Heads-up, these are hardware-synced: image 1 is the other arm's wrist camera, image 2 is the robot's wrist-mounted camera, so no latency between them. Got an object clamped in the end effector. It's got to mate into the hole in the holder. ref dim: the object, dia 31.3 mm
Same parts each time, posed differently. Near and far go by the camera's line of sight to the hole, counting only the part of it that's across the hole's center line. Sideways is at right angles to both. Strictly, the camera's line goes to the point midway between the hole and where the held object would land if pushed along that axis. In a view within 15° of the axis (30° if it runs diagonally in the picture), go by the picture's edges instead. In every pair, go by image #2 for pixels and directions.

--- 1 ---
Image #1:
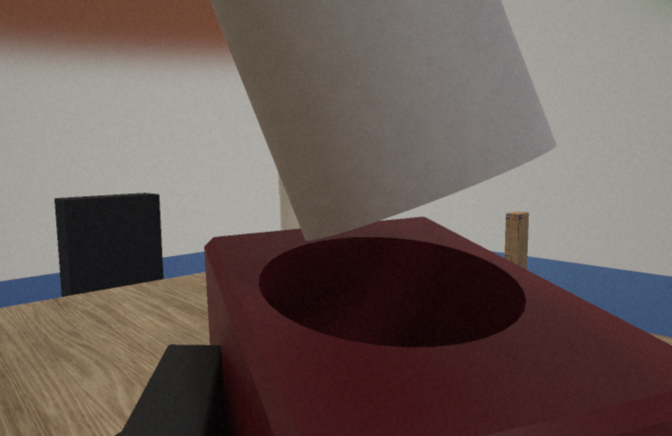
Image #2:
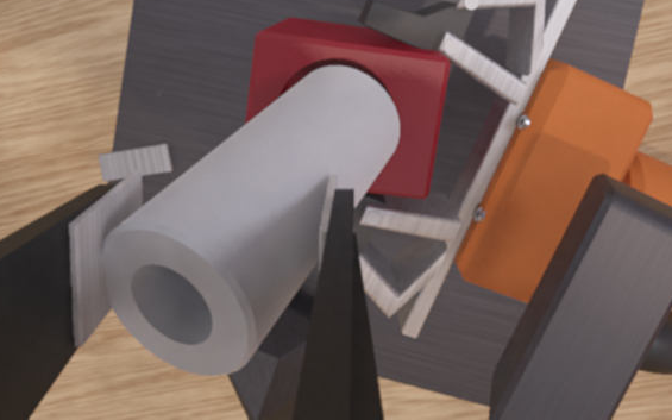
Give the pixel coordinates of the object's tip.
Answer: [344, 120]
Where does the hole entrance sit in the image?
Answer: [335, 117]
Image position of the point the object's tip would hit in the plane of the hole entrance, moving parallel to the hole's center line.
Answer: [346, 109]
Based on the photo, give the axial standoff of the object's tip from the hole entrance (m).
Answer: 0.0124 m

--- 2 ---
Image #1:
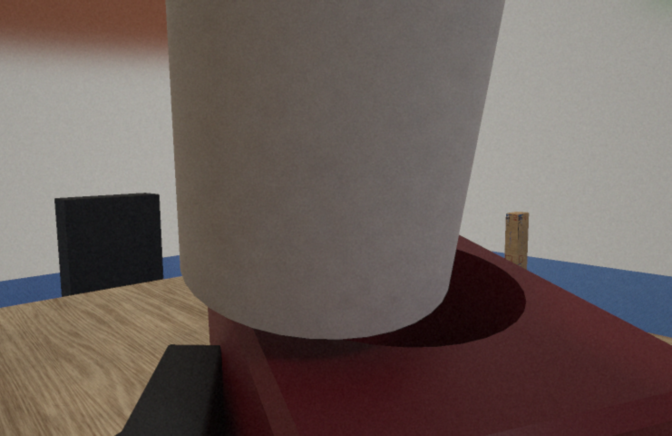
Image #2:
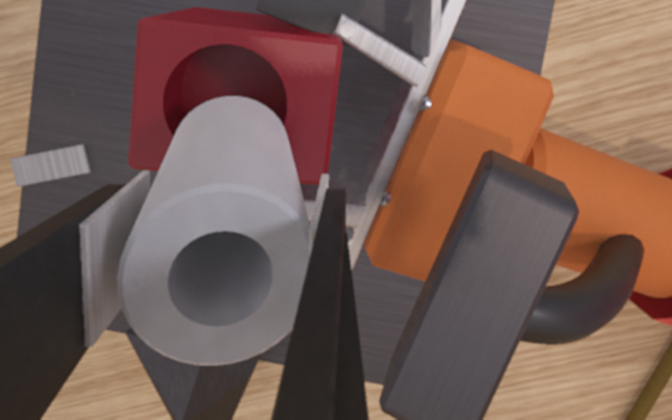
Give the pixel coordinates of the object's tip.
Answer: [231, 151]
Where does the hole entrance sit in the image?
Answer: [225, 104]
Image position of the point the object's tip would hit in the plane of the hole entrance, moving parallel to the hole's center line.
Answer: [234, 145]
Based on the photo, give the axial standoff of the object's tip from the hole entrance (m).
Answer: 0.0058 m

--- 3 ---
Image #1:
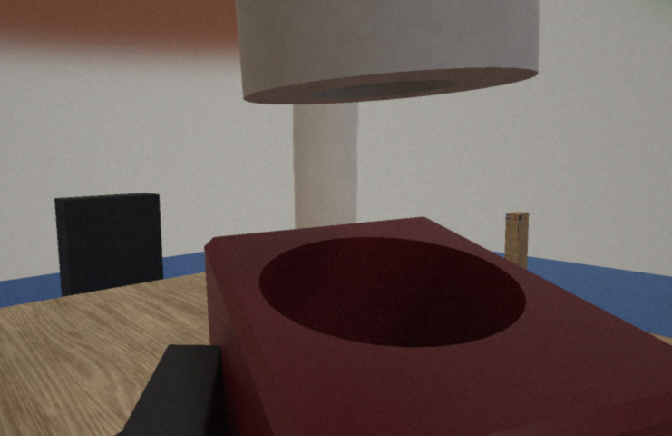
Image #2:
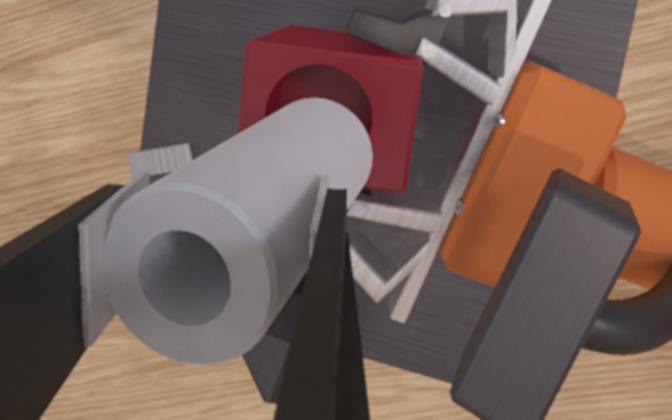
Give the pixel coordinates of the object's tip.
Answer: [317, 153]
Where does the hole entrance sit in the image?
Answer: [318, 117]
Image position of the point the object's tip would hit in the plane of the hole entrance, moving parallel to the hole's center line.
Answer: [329, 130]
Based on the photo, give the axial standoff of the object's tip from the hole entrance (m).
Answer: 0.0250 m

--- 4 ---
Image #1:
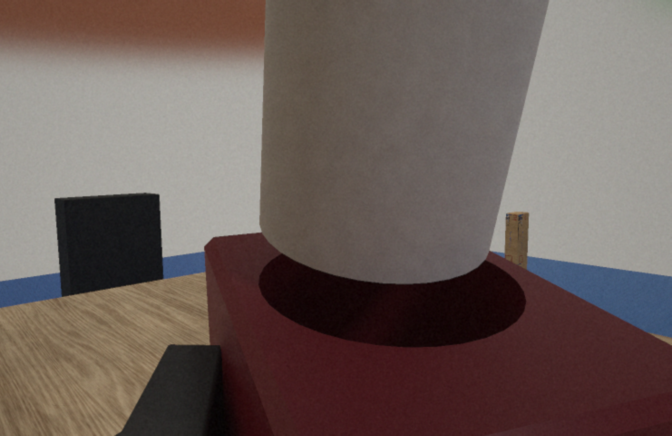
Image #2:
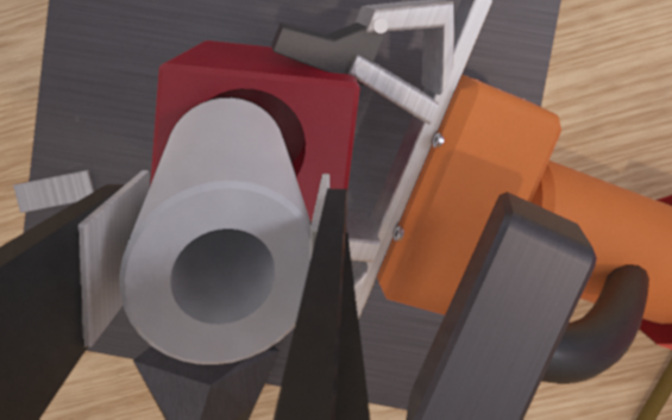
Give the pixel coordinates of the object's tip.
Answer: [226, 154]
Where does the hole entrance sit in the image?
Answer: [245, 147]
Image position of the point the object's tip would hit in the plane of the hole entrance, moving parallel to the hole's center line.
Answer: [229, 147]
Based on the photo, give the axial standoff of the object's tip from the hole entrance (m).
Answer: 0.0064 m

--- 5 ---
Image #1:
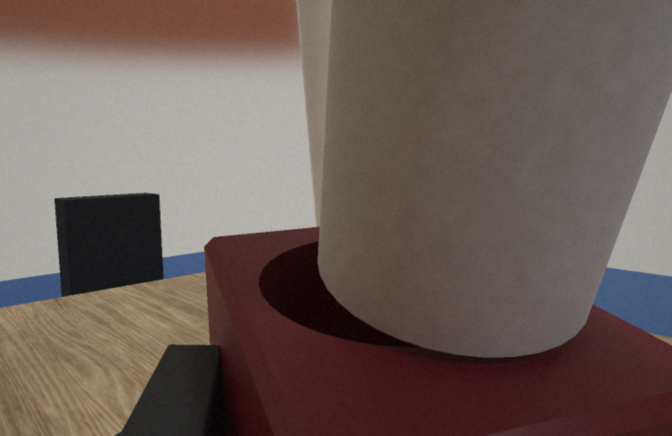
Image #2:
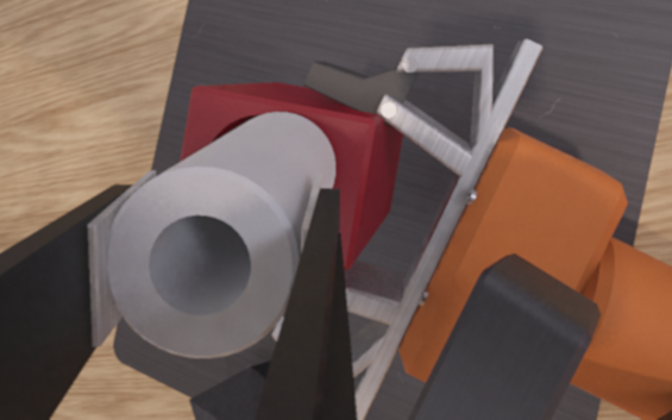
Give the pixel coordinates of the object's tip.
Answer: [279, 167]
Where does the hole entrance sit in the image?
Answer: [259, 174]
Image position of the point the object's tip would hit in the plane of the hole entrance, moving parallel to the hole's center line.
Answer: [284, 165]
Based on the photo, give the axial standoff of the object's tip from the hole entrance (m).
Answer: 0.0040 m

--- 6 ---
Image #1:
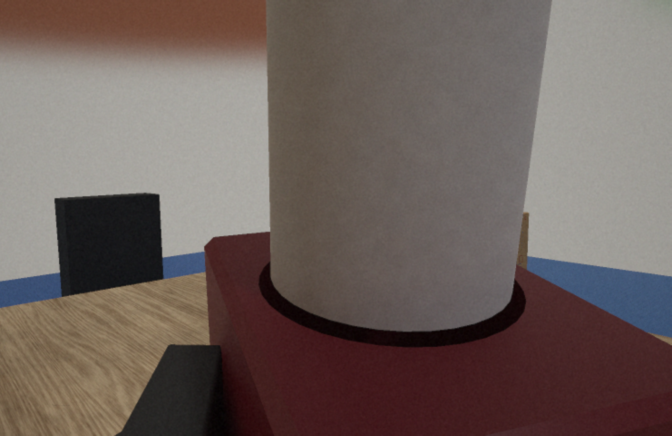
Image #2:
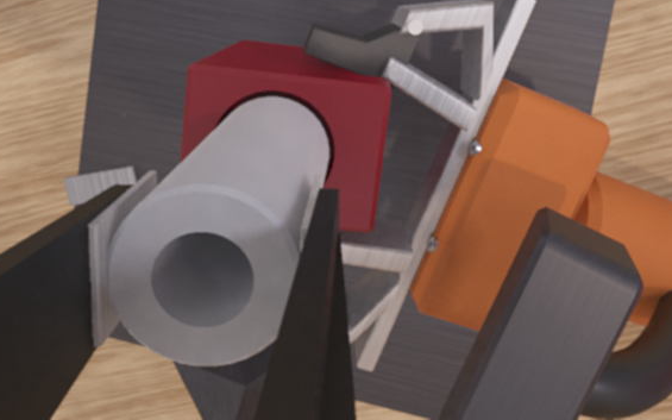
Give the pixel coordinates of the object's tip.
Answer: [272, 152]
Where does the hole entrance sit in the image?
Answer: [273, 151]
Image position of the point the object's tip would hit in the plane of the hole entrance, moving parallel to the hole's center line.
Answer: [273, 151]
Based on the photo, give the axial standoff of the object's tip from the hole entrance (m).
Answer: 0.0009 m
